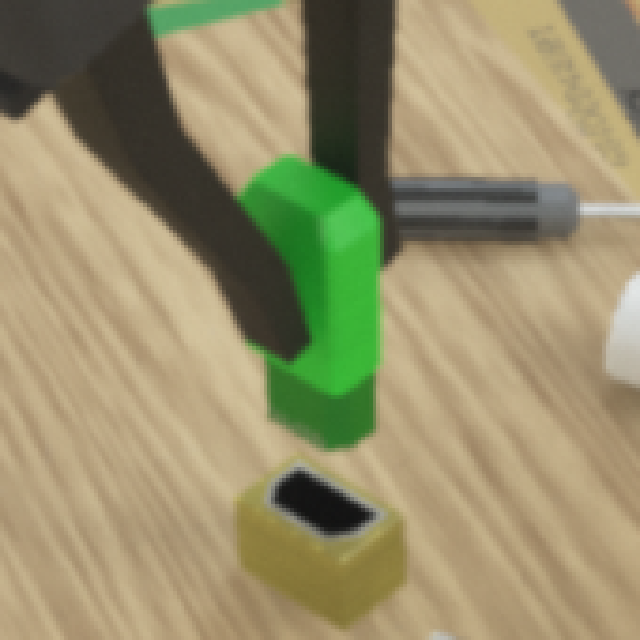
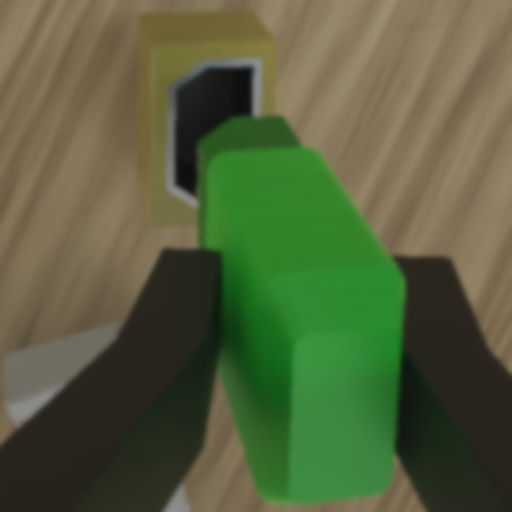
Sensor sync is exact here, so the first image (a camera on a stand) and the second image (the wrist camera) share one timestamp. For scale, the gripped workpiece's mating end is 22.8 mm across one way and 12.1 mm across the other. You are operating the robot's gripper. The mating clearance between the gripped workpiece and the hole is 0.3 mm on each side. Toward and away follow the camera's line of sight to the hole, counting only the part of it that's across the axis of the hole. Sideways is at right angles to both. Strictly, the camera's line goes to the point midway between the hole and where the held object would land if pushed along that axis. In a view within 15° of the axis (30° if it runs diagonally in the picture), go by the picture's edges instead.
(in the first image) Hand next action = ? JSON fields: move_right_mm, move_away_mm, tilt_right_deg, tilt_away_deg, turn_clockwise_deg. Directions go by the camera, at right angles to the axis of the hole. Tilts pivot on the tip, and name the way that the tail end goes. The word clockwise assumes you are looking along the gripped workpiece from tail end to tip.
{"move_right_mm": -0.1, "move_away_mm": 0.1, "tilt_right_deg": 0, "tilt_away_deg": 0, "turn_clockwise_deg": 0}
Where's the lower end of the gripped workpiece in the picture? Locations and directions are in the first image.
(316, 422)
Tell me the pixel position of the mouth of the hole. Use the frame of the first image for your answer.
(319, 505)
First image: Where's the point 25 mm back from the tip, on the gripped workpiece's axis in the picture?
(311, 325)
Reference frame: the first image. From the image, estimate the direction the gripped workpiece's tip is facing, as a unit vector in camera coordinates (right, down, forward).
[-0.03, 0.65, 0.76]
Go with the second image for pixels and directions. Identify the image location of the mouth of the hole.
(213, 136)
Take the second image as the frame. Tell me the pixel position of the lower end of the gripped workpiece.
(239, 191)
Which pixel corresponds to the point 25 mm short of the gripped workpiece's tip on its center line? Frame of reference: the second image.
(274, 267)
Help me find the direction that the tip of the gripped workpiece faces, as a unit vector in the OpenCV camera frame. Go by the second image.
[-0.27, -0.23, 0.94]
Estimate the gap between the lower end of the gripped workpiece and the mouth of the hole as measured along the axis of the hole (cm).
2.3 cm
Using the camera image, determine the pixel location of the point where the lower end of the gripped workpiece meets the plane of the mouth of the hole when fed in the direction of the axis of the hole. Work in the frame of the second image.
(213, 136)
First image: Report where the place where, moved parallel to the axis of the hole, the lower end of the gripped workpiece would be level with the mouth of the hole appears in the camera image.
(319, 505)
